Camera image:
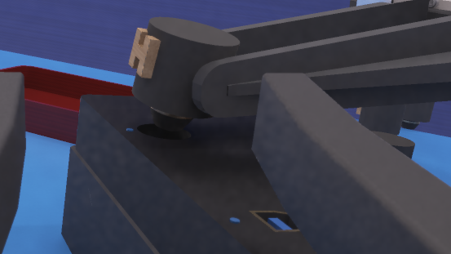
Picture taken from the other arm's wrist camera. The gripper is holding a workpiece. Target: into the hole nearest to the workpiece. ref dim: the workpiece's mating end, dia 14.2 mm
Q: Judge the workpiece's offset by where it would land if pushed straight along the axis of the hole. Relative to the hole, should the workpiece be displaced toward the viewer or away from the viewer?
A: Toward the viewer
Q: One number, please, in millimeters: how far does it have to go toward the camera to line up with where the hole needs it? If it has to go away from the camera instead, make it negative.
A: +3.7 mm
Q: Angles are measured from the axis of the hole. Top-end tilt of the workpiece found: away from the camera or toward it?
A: The top end is tilted 6° toward the camera.
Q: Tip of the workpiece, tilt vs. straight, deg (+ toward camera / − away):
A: -6°
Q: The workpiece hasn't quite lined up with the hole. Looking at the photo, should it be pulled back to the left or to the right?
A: It should be pulled back to the left.
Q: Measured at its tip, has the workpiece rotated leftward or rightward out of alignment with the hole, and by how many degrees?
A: Leftward, 7°
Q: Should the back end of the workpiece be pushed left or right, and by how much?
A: Left, 7°
